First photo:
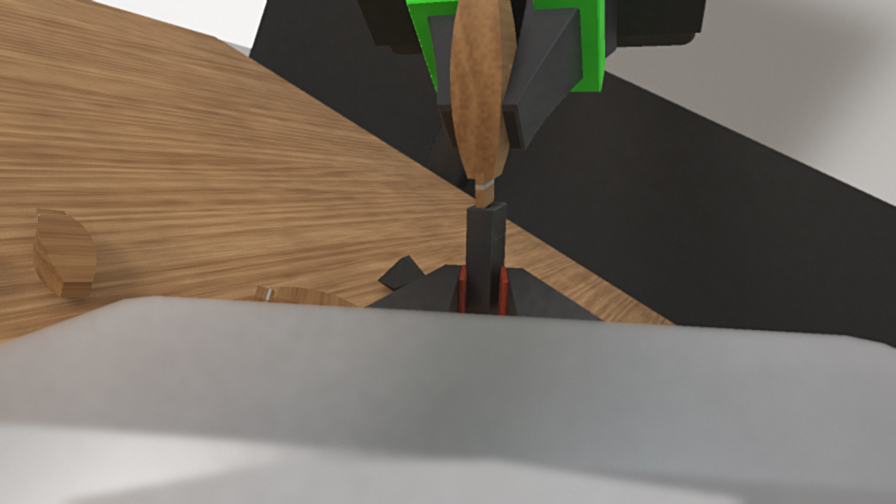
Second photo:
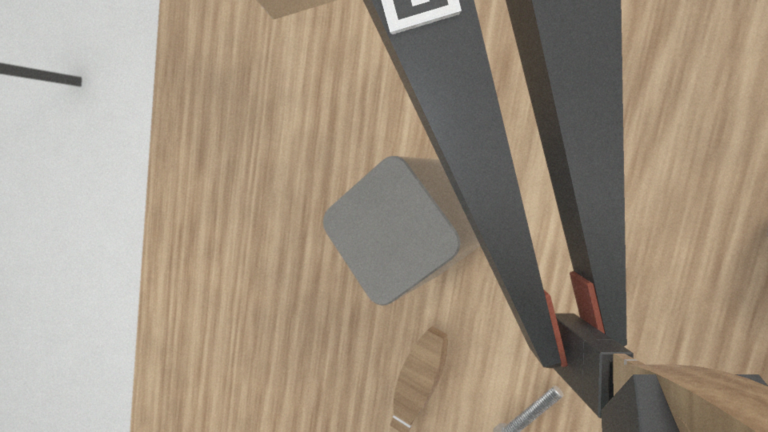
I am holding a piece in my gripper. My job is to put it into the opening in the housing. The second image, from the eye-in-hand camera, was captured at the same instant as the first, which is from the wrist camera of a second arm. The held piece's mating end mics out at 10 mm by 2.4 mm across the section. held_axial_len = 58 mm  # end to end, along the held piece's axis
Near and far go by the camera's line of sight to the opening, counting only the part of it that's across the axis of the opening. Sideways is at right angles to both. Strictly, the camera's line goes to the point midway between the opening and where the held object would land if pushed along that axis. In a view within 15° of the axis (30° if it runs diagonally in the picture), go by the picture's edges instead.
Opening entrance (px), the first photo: (487, 205)
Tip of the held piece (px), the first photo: (484, 204)
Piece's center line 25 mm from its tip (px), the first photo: (485, 112)
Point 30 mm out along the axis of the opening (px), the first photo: (490, 95)
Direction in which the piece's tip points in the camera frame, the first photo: [0.02, 0.95, 0.31]
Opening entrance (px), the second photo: (616, 386)
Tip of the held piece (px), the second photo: (618, 375)
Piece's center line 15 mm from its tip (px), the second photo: (656, 399)
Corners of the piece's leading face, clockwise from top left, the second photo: (613, 354), (622, 354), (623, 396), (613, 396)
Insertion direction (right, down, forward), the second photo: [0.00, -0.06, 1.00]
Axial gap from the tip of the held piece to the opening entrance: 0.6 mm
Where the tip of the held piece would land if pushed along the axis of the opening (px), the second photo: (617, 374)
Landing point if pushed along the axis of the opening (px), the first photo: (484, 206)

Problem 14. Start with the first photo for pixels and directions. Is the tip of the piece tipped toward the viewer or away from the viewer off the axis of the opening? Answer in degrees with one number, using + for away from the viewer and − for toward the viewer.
+5

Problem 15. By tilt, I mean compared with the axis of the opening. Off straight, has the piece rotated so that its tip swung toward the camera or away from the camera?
Away from the camera

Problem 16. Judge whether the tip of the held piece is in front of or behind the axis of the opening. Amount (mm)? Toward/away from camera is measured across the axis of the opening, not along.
2.6 mm in front

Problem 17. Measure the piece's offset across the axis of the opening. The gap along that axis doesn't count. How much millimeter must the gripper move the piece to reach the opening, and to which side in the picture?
0.8 mm to the right

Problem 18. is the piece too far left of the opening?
yes

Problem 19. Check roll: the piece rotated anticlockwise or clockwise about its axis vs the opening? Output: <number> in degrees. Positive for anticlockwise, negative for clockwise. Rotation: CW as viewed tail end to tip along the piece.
0
